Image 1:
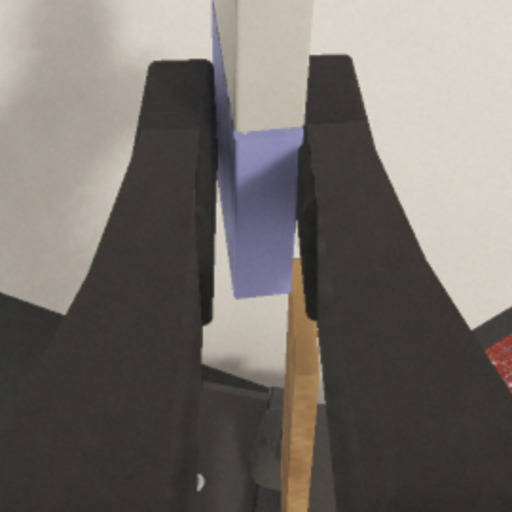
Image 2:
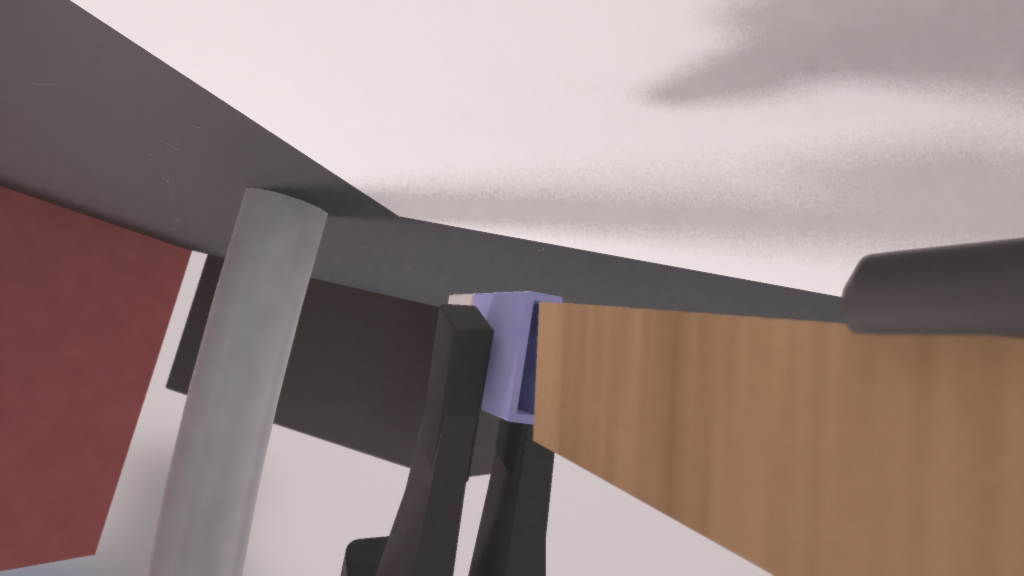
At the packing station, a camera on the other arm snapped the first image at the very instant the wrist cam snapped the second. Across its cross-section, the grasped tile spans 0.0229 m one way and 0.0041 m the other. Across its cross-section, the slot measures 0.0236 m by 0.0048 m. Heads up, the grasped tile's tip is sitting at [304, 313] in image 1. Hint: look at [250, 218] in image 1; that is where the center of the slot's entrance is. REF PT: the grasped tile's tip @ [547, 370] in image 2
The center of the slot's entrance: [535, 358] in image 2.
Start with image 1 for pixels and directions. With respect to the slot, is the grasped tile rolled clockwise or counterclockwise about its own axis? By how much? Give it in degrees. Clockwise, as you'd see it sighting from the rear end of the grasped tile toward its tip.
Counterclockwise, 7.5°
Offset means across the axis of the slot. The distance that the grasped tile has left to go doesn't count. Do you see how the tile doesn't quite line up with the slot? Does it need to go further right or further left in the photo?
It needs to go further left.
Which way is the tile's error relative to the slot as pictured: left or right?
Right
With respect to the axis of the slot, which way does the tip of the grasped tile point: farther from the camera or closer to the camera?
Farther
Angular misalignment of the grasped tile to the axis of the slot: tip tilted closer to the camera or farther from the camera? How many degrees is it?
Farther, 1.9°
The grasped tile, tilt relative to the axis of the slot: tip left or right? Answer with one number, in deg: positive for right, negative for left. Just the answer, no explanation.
-1.0
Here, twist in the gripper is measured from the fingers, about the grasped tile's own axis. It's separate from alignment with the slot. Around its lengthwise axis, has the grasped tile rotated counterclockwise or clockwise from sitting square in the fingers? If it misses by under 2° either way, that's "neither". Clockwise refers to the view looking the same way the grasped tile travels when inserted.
Clockwise
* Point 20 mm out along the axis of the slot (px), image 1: [248, 290]
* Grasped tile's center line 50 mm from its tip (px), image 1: [295, 448]
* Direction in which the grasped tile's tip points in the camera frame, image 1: [0.01, -0.74, -0.68]
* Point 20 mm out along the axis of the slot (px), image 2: [580, 365]
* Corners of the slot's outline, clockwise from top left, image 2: [533, 299], [554, 303], [537, 416], [516, 413]
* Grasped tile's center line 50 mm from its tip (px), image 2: [748, 432]
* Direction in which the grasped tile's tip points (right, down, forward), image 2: [-0.34, -0.01, 0.94]
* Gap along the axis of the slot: 26.5 mm
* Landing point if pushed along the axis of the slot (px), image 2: [492, 359]
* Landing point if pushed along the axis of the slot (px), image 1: [313, 220]
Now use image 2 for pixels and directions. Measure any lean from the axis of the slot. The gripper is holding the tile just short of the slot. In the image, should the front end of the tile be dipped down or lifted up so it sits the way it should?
down
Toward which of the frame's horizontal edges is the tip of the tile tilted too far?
Toward the top edge
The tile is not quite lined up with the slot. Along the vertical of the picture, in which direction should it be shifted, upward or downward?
Upward
